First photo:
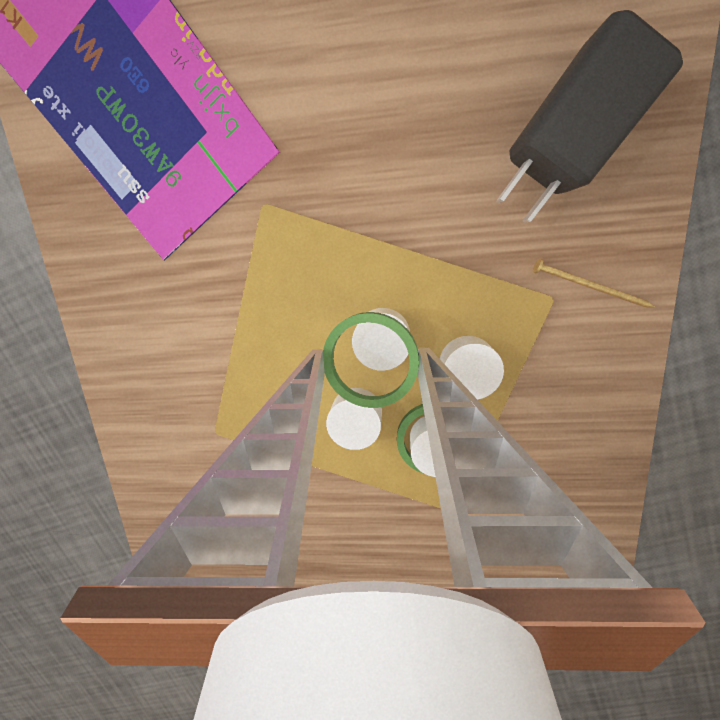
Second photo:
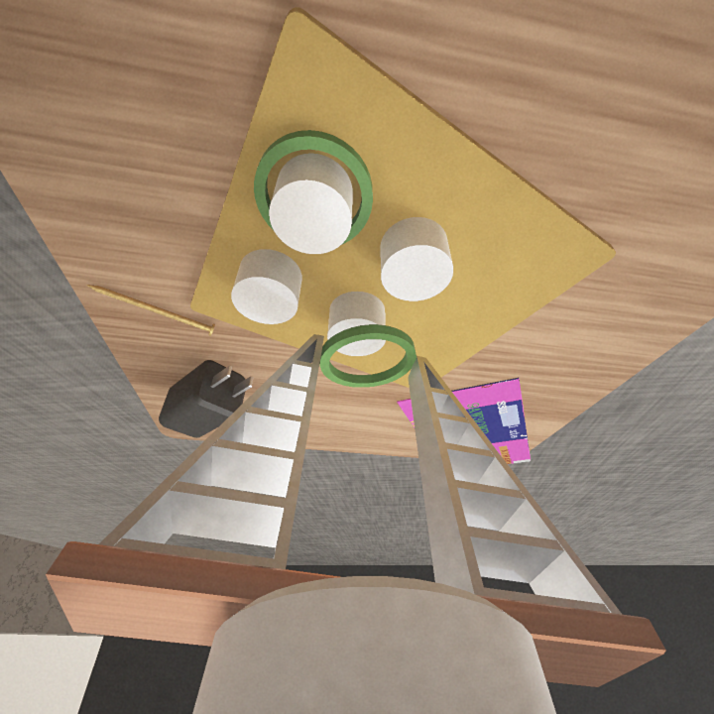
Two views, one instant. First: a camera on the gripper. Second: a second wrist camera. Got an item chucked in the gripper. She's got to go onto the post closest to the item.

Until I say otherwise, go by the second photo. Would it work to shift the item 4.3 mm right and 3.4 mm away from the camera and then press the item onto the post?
No. That move goes the wrong way. Swing the item's rear end 6 degrees left and 2 degrees toward the camera, pivoting on its leading end. Shift the item 4.3 mm left and 3.4 mm away from the camera. Then push it straight on.

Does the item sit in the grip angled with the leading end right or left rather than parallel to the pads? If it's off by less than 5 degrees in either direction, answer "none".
Left
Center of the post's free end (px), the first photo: (381, 342)
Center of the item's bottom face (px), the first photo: (371, 359)
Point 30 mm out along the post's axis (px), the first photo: (377, 362)
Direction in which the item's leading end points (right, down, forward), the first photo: [0.20, -0.26, 0.94]
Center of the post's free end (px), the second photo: (356, 338)
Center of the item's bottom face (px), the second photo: (367, 354)
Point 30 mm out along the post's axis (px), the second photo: (355, 401)
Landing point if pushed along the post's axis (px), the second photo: (367, 333)
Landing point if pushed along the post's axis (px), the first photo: (373, 352)
